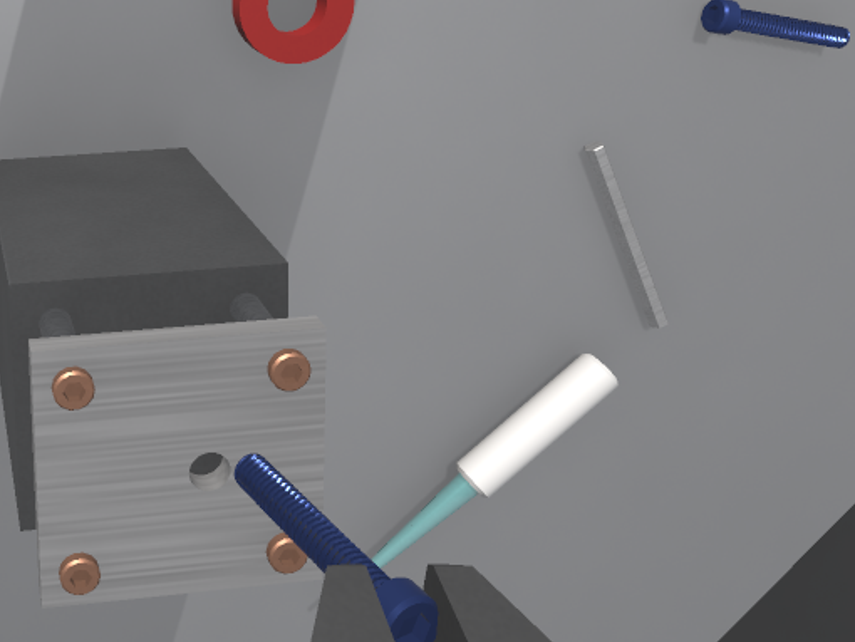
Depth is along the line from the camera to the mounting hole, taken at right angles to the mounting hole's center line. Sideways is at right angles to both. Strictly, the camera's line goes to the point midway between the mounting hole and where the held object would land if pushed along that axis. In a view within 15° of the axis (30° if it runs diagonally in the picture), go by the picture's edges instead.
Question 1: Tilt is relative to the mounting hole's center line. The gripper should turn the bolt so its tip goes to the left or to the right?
So the tip goes to the right.
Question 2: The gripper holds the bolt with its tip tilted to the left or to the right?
The tip is tilted to the left.
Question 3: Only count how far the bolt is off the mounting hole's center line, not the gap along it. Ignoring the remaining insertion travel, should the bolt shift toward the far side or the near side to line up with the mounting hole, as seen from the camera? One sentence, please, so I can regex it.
It should shift toward the far side.
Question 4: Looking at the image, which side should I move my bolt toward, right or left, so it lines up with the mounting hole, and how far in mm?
Left, 5.0 mm
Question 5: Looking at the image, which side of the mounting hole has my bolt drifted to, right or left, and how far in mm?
Right, 5.0 mm
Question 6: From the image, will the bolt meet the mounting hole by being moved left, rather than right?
Yes
